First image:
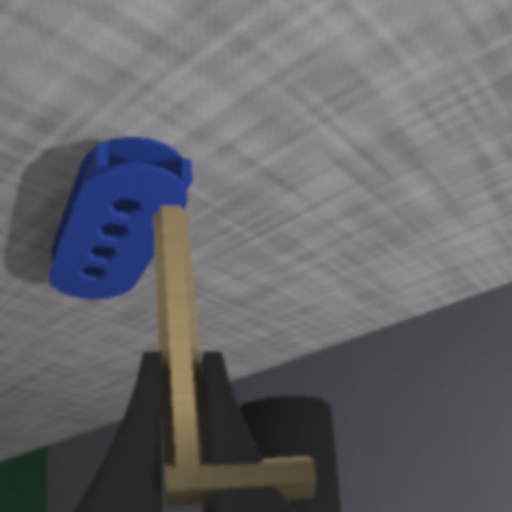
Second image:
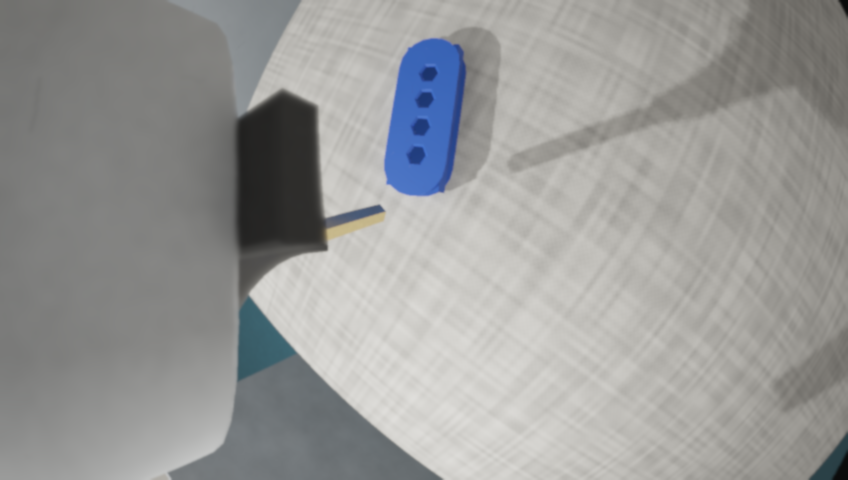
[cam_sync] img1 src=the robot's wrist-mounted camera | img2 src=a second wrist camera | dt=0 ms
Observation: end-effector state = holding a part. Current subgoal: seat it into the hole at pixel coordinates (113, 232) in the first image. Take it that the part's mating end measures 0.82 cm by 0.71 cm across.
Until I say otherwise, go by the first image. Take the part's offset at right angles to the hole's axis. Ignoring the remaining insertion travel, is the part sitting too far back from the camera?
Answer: No.
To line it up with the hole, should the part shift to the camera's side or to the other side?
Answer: the other side
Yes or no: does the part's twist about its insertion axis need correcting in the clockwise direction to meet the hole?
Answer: Yes
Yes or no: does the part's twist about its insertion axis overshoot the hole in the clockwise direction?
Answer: No
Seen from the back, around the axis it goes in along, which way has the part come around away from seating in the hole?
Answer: Counterclockwise
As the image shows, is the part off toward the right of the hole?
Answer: Yes
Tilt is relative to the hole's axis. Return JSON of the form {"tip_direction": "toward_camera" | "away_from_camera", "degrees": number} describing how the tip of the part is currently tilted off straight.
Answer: {"tip_direction": "away_from_camera", "degrees": 8.0}
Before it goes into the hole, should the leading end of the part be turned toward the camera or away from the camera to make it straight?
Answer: toward
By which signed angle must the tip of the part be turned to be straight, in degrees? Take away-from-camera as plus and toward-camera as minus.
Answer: -8.0°
